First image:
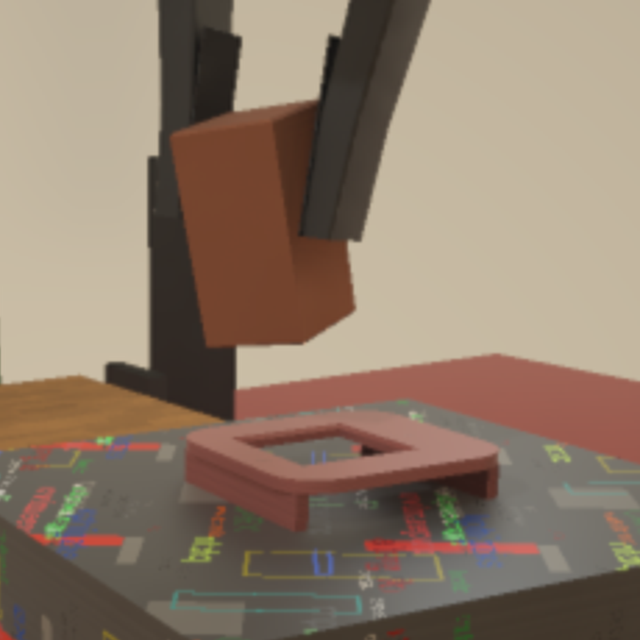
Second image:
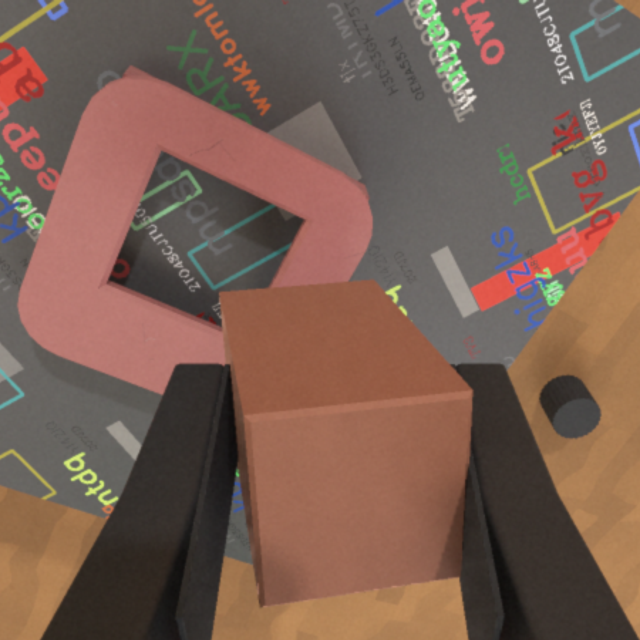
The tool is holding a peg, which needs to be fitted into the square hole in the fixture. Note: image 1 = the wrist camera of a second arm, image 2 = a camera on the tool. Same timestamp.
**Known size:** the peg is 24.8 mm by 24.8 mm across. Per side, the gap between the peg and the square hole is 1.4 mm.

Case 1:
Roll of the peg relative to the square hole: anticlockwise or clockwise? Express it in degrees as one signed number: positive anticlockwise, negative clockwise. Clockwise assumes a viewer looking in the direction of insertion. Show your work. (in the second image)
Across its leading end, its midline runs from [229, 363] to [370, 350]
Matched to the square hole, that would run from [235, 330] to [362, 381]
So it's rolled about 29° anticlockwise
Final answer: 29
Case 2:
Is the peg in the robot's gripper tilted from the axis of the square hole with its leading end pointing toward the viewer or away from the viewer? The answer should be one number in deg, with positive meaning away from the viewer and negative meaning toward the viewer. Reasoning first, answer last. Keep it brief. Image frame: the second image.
Leading end at [300, 357]
30 mm back along its center line: [335, 439]
If it were straight, that would be at [310, 470]
The difference has a component of 29.3 px toward the viewer
At about 6.11 px/mm, that's 29.3 / 6.11 = 4.8 mm
Its rear end leans asin(4.8 / 30) = 9° that way, so its leading end points away from the viewer
Final answer: 9
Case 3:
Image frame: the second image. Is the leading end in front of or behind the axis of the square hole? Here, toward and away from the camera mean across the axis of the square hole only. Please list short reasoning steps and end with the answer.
The second image: leading end at [300, 357], square hole at [204, 254]
The first image: leading end at [282, 330], square hole at [322, 443]
Let g be the gap along the axis, d the offset away from the second image's camera, and s the offset to the right in the second image
s ≈ 17.1 mm
In the second image it looks 13.5 mm out along the axis: 0.39 g + 0.91 d - 0.14 s = 13.5
In the first image it looks 24.9 mm out along the axis: 0.97 g + 0.19 d + 0.12 s = 24.9
Solving: g = 22.0 mm, d = 8.0 mm
Final answer: Behind
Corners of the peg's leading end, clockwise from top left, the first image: [210, 348], [262, 318], [352, 313], [303, 344]
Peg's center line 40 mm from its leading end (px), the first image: [253, 146]
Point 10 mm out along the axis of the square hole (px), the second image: [200, 277]
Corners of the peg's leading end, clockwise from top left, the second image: [223, 294], [369, 282], [370, 413], [235, 428]
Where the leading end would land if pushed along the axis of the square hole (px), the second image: [296, 299]
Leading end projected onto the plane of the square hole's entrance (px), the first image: [279, 426]
